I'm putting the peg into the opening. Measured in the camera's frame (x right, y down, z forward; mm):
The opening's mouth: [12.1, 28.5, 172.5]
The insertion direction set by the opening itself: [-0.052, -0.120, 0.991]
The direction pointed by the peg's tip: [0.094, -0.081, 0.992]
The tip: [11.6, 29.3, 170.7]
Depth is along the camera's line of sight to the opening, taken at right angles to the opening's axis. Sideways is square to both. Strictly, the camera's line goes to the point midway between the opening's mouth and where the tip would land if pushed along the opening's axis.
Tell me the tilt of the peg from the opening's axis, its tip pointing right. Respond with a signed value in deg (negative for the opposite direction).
+7

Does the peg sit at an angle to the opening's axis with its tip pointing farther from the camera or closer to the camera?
farther

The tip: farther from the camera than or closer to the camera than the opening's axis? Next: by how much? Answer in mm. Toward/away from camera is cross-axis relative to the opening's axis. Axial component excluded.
farther, 0.3 mm

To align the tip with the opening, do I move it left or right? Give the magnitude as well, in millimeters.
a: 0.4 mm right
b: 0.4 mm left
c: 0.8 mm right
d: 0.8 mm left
c
